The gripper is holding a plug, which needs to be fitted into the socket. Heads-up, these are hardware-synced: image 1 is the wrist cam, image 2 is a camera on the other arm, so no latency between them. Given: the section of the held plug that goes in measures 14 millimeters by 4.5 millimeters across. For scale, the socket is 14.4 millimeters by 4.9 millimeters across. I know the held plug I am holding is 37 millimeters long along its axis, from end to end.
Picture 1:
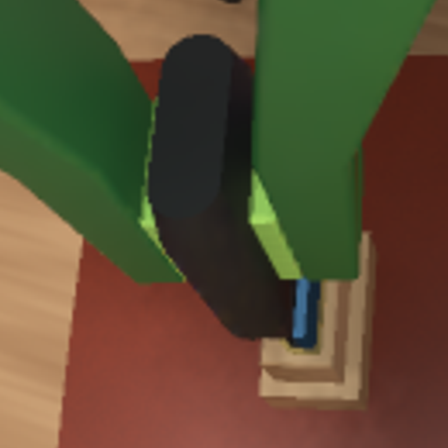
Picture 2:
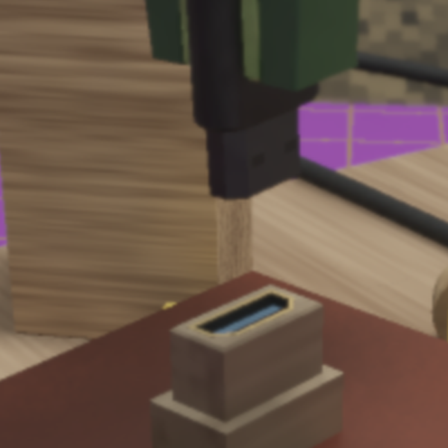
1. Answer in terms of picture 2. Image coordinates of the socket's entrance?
(247, 314)
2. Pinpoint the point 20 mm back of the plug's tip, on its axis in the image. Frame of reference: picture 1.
(235, 207)
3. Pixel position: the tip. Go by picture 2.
(261, 183)
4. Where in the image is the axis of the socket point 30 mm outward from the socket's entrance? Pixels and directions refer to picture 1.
(244, 204)
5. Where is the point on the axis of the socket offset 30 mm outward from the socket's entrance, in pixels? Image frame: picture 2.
(245, 75)
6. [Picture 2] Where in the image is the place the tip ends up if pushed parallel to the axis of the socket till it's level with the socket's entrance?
(261, 306)
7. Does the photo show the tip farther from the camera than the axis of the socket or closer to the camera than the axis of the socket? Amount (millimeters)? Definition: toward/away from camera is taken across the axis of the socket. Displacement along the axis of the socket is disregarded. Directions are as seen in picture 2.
2.6 mm farther
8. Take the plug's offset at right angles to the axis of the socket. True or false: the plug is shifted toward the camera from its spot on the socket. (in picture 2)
False
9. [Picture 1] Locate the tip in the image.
(274, 277)
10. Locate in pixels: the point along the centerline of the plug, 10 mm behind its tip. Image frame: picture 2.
(257, 102)
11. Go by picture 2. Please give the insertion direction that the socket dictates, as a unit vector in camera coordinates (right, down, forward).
[-0.03, 0.83, 0.56]
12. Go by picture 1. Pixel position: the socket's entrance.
(300, 291)
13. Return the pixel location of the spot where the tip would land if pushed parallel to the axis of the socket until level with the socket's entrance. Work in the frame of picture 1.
(302, 316)
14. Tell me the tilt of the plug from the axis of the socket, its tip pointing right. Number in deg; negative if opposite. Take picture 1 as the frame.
-2
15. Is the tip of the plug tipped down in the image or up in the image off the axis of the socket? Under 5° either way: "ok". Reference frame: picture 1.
ok
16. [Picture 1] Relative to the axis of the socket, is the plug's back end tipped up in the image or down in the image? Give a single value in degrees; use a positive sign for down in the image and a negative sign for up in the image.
-1
